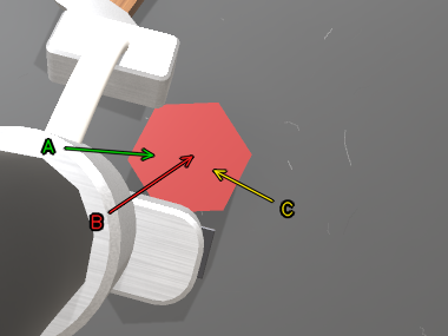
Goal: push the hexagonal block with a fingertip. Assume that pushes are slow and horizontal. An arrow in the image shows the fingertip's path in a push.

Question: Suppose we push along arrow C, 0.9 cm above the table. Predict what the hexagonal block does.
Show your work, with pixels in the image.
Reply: The push goes from (272, 201) to (214, 170).
In the image, it goes mostly left.
The center of mass is at (189, 158).
The push's line passes through the center of mass.
Pushing left, through the center of mass, slides it with almost no turn.
Answer: It slides along with almost no turn.
